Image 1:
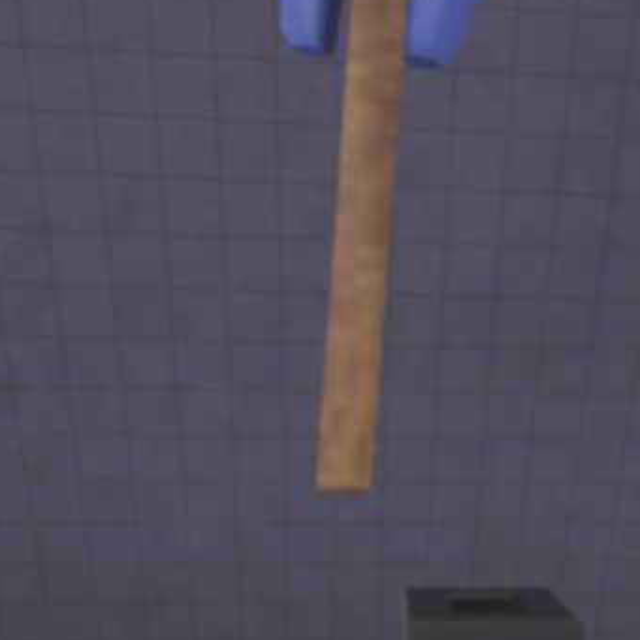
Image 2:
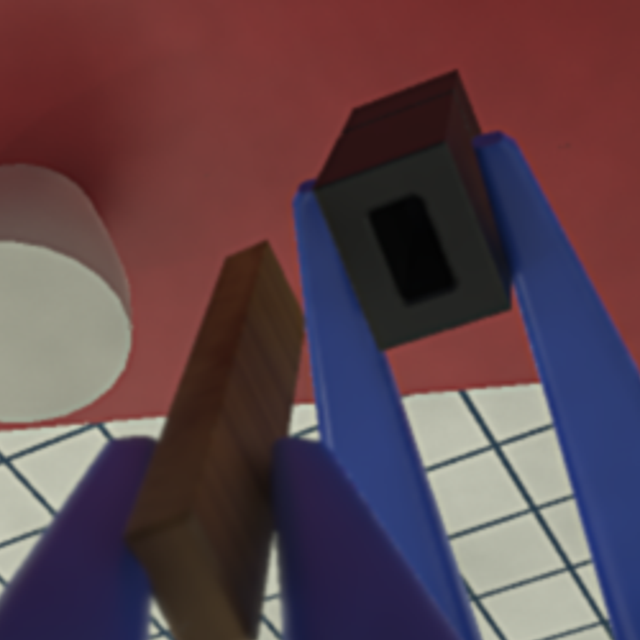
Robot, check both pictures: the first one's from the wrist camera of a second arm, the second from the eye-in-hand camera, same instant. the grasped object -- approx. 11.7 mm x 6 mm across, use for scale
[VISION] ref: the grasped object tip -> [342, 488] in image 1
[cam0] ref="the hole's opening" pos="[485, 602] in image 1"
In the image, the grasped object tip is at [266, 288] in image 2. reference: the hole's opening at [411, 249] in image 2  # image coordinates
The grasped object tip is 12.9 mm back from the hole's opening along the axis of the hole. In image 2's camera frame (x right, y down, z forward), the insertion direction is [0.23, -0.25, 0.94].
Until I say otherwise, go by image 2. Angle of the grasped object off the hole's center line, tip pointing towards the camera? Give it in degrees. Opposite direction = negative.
-2
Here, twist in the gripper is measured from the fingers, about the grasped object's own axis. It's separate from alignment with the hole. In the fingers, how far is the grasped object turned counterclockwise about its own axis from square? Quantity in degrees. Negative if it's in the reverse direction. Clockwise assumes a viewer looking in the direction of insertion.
+26
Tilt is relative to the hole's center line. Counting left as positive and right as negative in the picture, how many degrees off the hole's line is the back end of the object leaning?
-4°
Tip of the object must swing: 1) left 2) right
2
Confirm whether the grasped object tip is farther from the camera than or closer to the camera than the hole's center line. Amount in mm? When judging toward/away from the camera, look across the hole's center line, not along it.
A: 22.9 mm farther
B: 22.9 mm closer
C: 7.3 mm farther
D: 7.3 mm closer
C
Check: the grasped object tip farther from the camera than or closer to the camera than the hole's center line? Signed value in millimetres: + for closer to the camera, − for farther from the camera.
-7.3
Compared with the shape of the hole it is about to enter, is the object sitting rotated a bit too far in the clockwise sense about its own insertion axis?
No
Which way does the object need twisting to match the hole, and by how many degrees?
Clockwise, 3°
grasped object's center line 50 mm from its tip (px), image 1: [375, 54]
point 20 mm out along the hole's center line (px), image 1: [487, 429]
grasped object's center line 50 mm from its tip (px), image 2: [224, 453]
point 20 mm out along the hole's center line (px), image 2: [401, 297]
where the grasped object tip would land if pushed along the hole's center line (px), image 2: [280, 258]
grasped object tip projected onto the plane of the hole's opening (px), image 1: [342, 596]
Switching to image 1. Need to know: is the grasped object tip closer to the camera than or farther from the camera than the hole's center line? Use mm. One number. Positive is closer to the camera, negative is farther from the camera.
-4.3
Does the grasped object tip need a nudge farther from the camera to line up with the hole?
no
